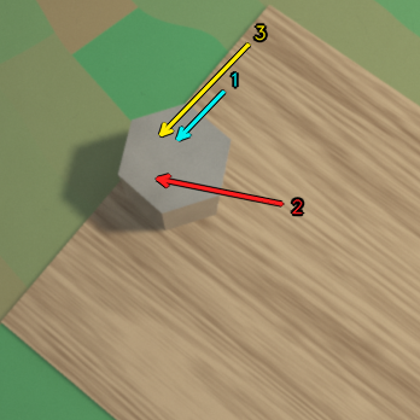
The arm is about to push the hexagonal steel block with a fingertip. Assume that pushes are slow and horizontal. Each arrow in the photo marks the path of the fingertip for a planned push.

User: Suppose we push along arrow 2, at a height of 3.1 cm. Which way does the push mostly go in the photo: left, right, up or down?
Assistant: left

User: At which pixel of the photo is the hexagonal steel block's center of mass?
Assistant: (175, 169)

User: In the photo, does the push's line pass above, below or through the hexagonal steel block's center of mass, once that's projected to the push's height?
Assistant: Below it

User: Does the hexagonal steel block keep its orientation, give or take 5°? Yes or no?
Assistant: No
